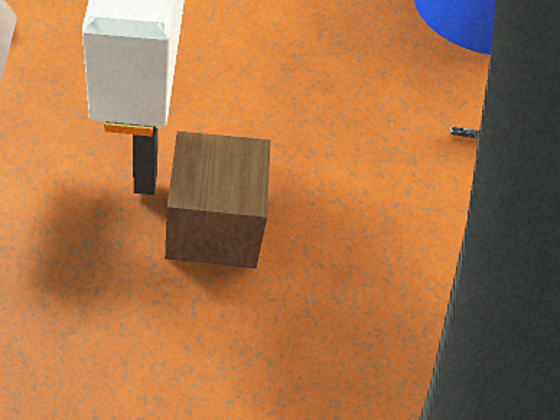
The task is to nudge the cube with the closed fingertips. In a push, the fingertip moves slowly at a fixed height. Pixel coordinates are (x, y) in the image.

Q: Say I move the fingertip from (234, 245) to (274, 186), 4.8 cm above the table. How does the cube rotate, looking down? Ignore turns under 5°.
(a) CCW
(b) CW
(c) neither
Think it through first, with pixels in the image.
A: In the image, it goes mostly up.
The center of mass is at (216, 200). Projected to the push's height, it's at (219, 176).
The push's line passes right of the center of mass.
Pushing up, right of the center of mass, turns it counterclockwise.
Answer: a
